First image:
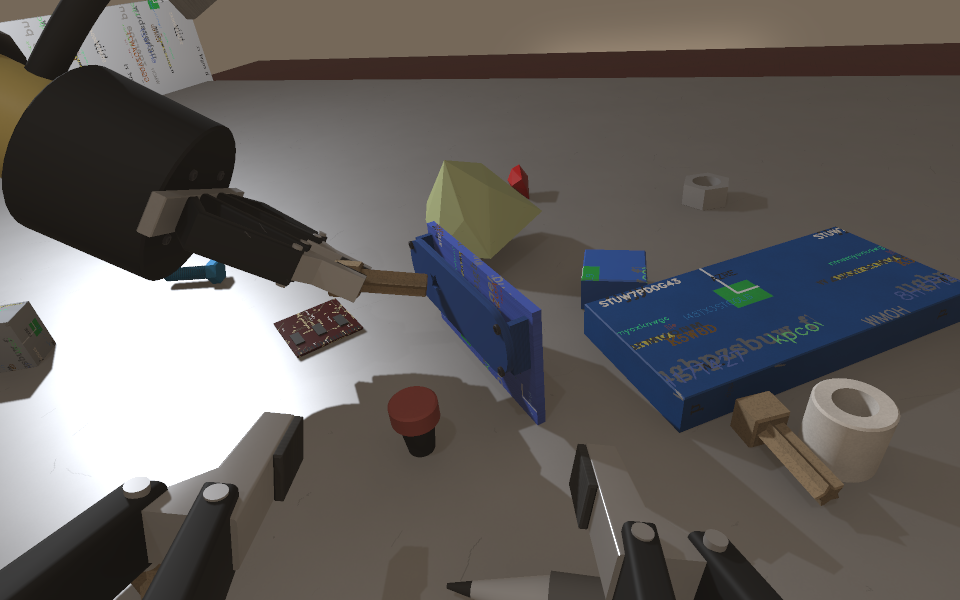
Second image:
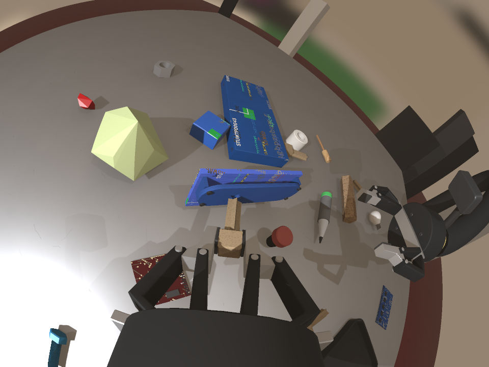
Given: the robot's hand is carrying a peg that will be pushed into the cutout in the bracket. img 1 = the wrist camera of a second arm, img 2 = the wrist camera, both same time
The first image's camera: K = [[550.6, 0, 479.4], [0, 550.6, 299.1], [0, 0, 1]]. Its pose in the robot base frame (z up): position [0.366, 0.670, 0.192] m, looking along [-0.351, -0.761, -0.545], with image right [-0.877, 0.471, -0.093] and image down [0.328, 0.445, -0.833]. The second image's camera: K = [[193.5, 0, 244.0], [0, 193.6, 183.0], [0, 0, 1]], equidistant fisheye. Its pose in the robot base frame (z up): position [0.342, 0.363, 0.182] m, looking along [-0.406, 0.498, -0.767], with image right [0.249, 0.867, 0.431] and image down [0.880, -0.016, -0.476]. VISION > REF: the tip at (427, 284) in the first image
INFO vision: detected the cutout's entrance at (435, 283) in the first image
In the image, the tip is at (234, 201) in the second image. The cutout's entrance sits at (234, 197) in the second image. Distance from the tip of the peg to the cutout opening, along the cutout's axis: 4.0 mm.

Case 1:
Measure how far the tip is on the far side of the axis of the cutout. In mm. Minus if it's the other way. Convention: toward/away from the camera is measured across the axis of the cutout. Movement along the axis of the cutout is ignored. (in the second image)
-0.8
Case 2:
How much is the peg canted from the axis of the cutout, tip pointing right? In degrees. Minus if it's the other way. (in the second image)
15
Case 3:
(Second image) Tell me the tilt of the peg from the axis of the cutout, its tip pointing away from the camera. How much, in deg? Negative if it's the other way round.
24
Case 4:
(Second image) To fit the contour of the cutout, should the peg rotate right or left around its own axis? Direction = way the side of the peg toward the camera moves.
right
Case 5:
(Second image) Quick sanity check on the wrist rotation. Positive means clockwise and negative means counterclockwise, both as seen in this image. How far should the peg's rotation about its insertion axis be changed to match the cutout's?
18°
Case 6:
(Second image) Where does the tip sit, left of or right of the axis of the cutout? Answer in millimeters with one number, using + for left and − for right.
1.4
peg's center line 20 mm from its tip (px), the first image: (388, 281)
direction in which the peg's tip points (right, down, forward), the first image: [0.99, 0.07, 0.12]
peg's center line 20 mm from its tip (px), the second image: (232, 220)
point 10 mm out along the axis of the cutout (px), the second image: (237, 207)
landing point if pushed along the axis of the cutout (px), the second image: (233, 197)
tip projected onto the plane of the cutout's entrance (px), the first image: (434, 282)
